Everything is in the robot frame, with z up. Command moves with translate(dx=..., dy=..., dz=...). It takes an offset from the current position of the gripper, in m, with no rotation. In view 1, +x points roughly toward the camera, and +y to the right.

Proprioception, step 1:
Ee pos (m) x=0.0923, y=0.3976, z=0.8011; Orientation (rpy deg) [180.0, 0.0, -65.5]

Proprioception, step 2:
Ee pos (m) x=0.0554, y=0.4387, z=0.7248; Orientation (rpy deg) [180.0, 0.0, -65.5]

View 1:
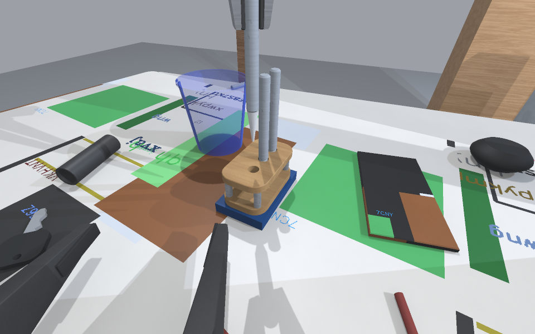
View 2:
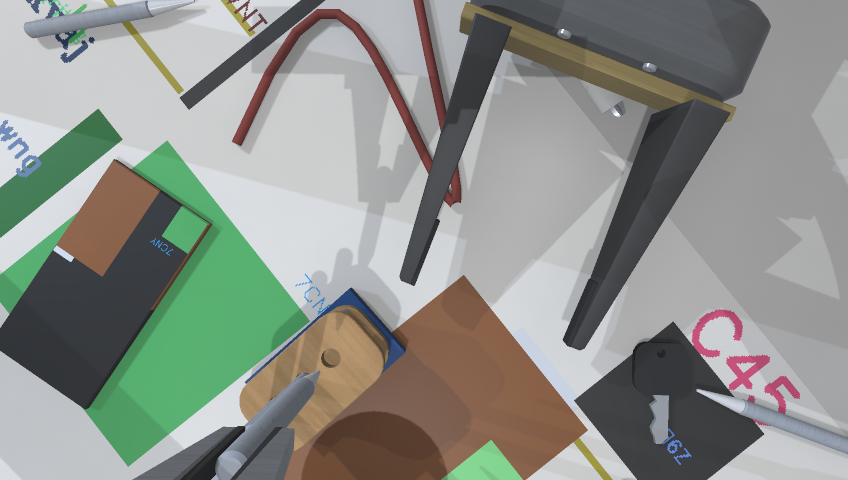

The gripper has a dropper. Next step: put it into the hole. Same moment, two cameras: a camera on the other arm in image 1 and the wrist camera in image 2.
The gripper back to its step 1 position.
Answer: translate(dx=0.0369, dy=-0.0411, dz=0.0763)

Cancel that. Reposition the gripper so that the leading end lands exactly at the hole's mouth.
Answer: translate(dx=0.0000, dy=0.0000, dz=-0.0220)

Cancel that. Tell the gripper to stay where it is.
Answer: translate(dx=0.0000, dy=0.0000, dz=0.0000)
